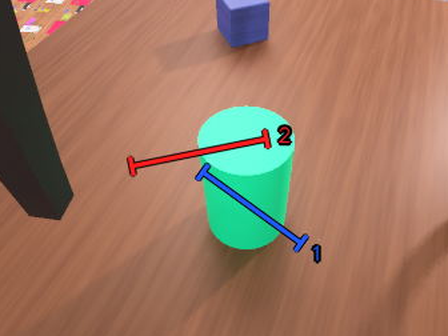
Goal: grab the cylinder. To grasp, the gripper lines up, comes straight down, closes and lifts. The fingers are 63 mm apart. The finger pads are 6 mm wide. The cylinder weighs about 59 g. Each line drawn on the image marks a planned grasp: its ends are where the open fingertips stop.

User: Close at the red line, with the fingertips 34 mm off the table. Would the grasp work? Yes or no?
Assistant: No
